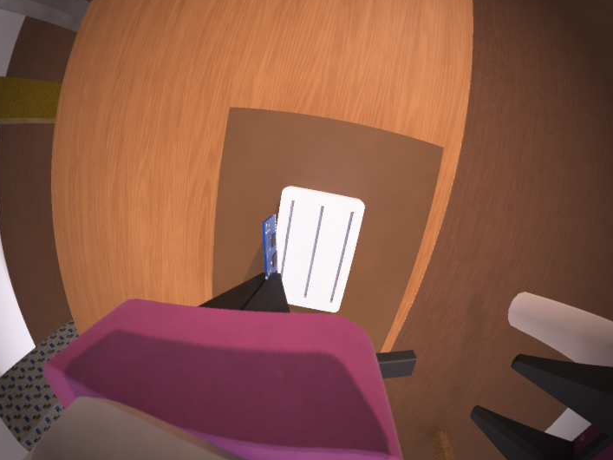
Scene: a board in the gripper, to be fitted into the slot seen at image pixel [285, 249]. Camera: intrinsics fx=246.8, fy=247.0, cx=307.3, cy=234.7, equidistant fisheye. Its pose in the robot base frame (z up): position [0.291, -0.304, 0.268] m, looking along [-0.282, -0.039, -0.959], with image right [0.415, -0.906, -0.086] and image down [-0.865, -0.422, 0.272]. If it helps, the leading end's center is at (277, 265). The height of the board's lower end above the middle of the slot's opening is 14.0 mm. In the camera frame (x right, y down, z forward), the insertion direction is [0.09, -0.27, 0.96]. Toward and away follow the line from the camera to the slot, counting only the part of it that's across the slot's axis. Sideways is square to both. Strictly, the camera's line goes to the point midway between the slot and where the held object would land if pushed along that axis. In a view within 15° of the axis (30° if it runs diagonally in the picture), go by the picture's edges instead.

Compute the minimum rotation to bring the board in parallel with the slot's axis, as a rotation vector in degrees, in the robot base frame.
[-1, -3, 0]

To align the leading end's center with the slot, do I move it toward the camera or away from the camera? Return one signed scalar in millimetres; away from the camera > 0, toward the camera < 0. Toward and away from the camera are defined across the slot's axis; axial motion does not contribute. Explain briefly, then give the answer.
Leading end at (277, 265), slot at (285, 249)
Gap along the axis ≈ 14.0 mm
Pushed straight in, it lands at (280, 259)
Its miss has a component of 10.4 px away from the camera
Scale that way ≈ 1.14 px/mm
Offset = 10.4 / 1.14 = 9.1 mm
=> -9.1

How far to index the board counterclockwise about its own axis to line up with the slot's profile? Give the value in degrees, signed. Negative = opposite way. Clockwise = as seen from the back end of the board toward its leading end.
-11

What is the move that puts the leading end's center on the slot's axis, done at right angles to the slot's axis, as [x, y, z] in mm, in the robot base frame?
[9.1, -0.4, 0.0]

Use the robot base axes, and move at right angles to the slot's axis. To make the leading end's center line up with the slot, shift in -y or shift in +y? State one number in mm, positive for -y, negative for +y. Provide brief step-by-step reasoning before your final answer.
Move right ≈ -0.1 mm, along [-0.05, -1.00, 0.00]
Move away from the camera ≈ -9.1 mm, along [-1.00, 0.05, 0.00]
y: -0.1 × -1.0 + -9.1 × 0.05 = -0.4 mm
=> 0.4
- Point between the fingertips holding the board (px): (271, 276)
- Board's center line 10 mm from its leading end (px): (274, 270)
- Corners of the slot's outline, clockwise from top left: (291, 201), (294, 202), (280, 291), (277, 291)
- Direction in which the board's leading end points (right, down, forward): [0.05, -0.23, 0.97]
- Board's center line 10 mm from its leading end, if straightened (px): (274, 271)
